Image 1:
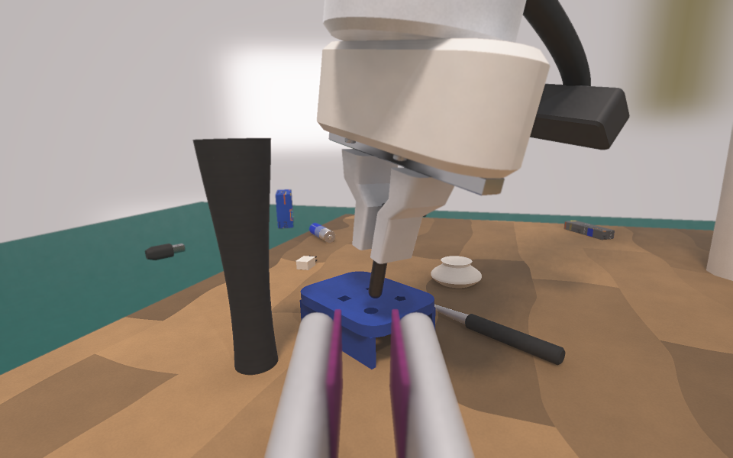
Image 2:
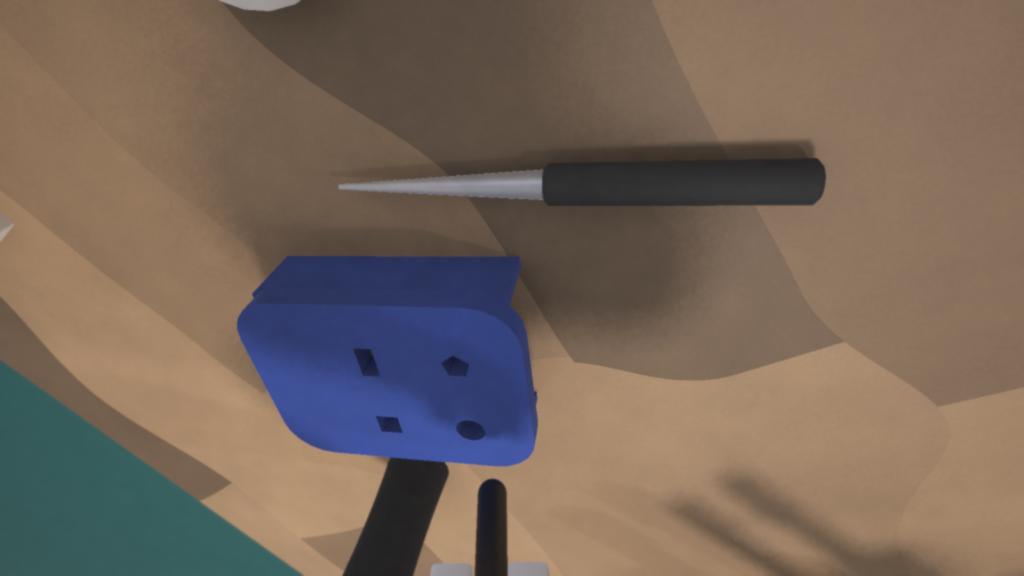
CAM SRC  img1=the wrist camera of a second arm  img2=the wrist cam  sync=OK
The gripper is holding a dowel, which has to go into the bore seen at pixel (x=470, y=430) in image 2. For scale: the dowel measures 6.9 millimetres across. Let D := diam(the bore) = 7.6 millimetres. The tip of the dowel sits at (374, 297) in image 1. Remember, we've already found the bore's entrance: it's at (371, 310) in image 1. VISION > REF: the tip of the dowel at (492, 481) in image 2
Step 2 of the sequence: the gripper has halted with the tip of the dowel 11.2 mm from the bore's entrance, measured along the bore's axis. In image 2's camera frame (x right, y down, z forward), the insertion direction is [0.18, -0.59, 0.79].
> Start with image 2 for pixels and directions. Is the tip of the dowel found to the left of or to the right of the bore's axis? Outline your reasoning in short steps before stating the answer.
Tip at (492, 481), bore at (470, 430)
Gap along the axis ≈ 11.2 mm
Pushed straight in, it lands at (501, 444)
Its miss has a component of 33.4 px right
Scale that way ≈ 3.91 px/mm
Offset = 33.4 / 3.91 = 8.5 mm
So: Right

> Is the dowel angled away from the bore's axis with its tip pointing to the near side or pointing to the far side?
Far side

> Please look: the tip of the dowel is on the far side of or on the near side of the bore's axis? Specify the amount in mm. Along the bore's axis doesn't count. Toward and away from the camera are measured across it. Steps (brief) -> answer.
Image 2: tip at (492, 481), bore at (470, 430)
Image 1: tip at (374, 297), bore at (371, 310)
Let g be the gap along the axis, d the offset away from image 2's camera, and s the offset to the right in image 2
s ≈ 8.5 mm
In image 2 it looks 9.9 mm out along the axis: 0.8 g + 0.6 d - 0.02 s = 9.9
In image 1 it looks 1.7 mm across the axis (right is positive): -0.91 d + 0.41 s = 1.7
Solving: g = 11.1 mm, d = 2.0 mm
So: Far side, 2.0 mm

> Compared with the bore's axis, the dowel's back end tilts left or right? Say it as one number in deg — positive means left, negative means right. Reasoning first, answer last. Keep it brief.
Tip at (492, 481)
20 mm back along its center line: (491, 562)
If it were straight, that would be at (472, 563)
The difference has a component of 17.4 px right
At about 4.75 px/mm, that's 17.4 / 4.75 = 3.7 mm
Its back end leans asin(3.7 / 20) = 11° that way, so its tip points left
So: -11
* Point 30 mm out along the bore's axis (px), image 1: (369, 255)
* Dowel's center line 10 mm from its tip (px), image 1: (377, 279)
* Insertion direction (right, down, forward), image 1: [0.03, 0.97, 0.24]
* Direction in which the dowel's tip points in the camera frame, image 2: [-0.02, -0.55, 0.83]
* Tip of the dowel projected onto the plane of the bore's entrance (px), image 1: (374, 318)

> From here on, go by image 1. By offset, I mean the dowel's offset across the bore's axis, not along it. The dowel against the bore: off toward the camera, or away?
toward the camera

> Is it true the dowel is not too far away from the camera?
Yes
